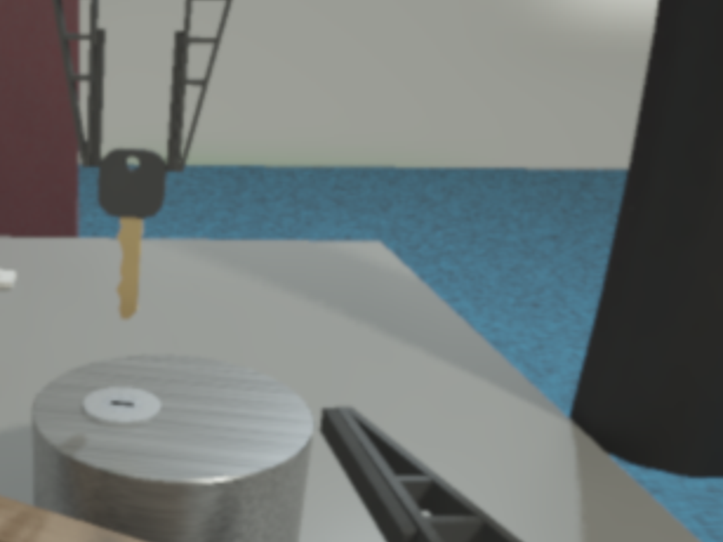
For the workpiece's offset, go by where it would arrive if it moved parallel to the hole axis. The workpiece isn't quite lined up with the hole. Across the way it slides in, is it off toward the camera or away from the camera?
away
